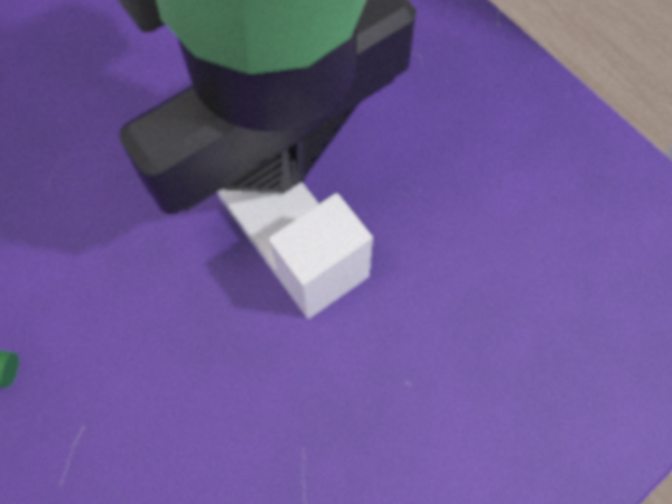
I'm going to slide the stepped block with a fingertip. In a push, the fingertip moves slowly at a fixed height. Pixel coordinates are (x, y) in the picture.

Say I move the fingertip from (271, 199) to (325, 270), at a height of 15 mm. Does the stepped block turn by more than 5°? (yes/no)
no
